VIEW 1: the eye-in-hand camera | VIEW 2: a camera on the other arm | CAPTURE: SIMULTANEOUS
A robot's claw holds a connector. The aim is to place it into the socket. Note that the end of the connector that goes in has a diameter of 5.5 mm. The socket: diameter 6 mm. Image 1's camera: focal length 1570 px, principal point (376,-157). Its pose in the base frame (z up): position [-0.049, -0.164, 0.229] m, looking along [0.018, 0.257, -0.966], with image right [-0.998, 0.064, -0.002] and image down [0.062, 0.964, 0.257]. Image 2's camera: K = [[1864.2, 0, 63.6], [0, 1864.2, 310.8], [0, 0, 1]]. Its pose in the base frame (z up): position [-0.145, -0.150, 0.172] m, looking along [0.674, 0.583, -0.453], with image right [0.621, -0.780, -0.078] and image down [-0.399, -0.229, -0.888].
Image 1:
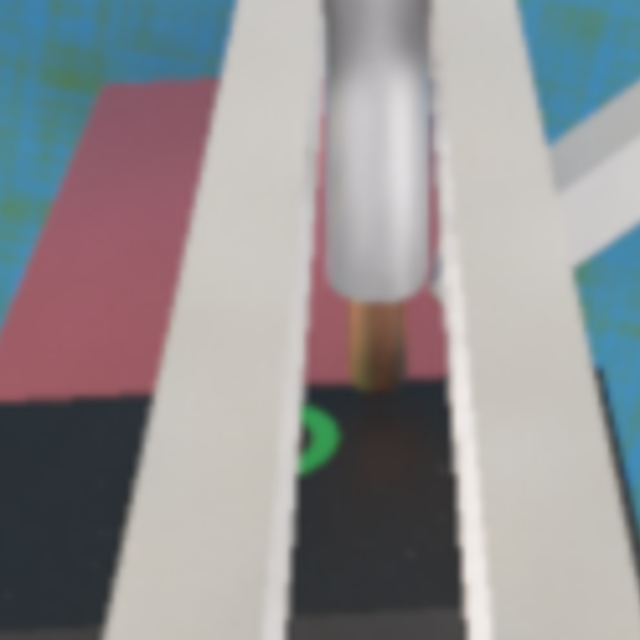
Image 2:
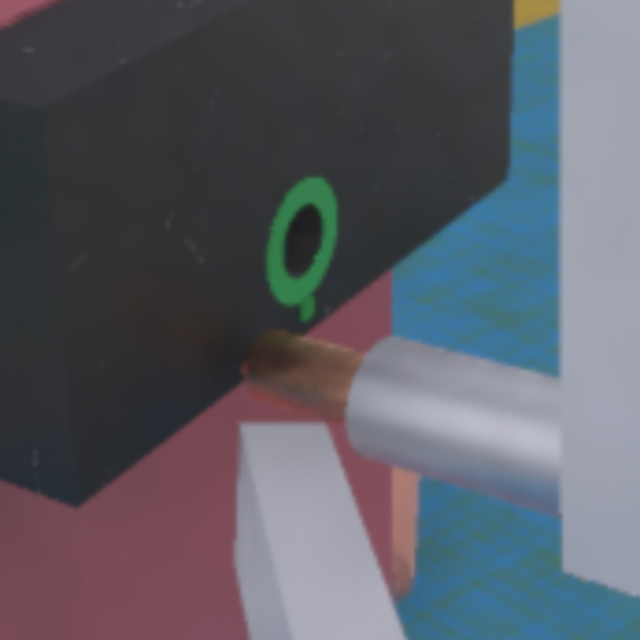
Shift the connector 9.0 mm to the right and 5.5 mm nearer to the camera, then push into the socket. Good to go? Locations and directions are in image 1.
No. That move goes the wrong way. Tilt the connector's back end 3° to the left and 3° further from the camera, pivoting on its tip. Move the connector 9.0 mm to the left and 5.5 mm nearer to the camera. Then push it straight in.
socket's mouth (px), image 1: (279,440)
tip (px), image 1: (376,379)
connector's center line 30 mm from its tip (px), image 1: (376,77)
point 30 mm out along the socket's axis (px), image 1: (250,122)
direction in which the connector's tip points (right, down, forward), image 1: [0.00, 0.95, 0.30]
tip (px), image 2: (258,362)
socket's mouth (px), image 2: (302,240)
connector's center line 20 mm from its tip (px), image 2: (492,429)
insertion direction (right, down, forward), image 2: [-0.78, -0.23, 0.58]
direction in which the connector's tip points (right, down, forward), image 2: [-0.73, -0.21, 0.65]
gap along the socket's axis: 1.4 mm
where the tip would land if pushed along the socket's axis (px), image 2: (243,357)
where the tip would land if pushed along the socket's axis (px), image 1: (377,392)
